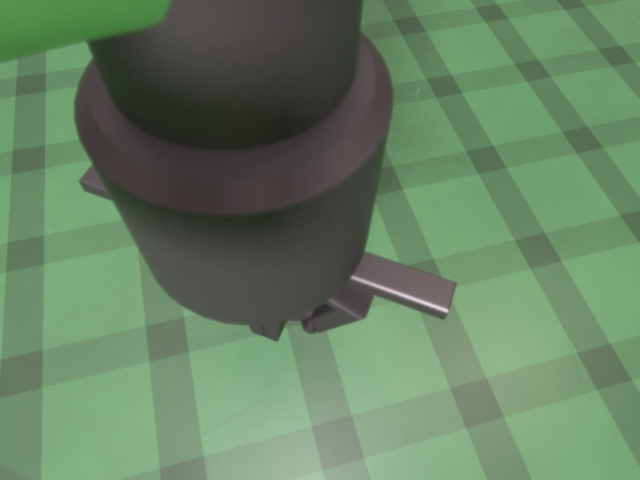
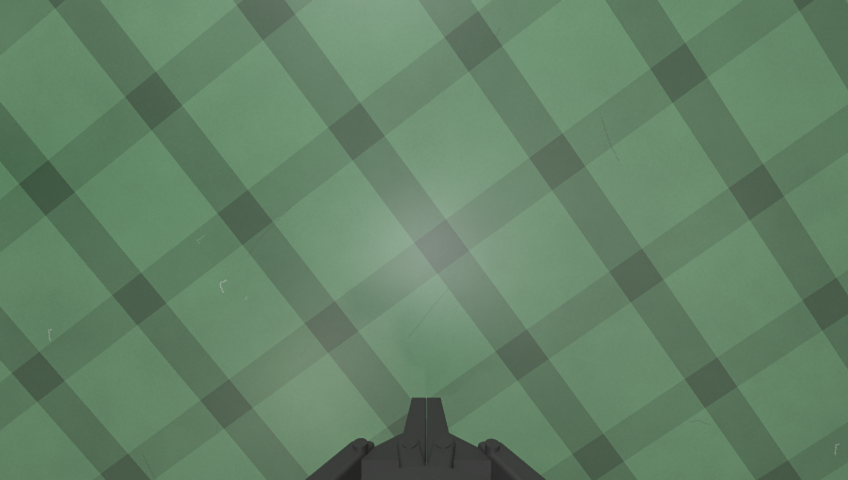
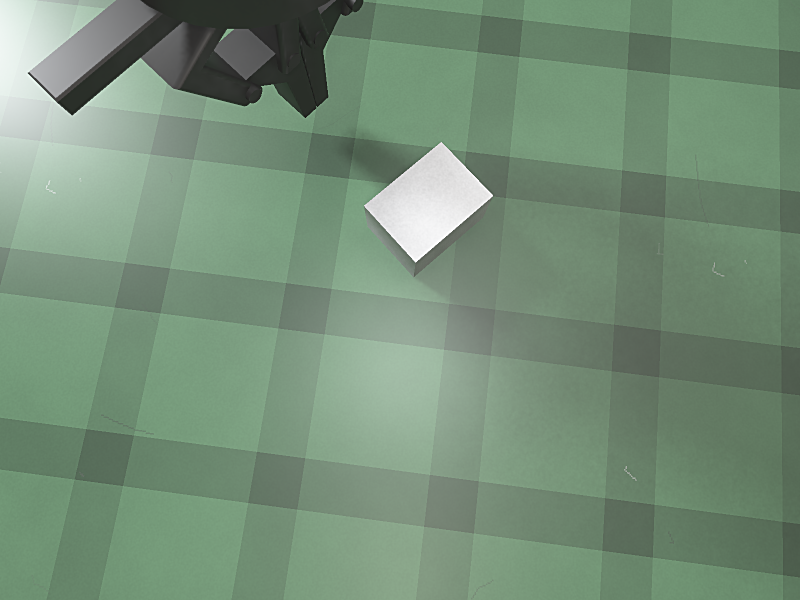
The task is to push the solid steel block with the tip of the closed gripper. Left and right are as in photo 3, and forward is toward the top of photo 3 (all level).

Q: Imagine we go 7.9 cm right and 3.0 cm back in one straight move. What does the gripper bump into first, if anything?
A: The solid steel block
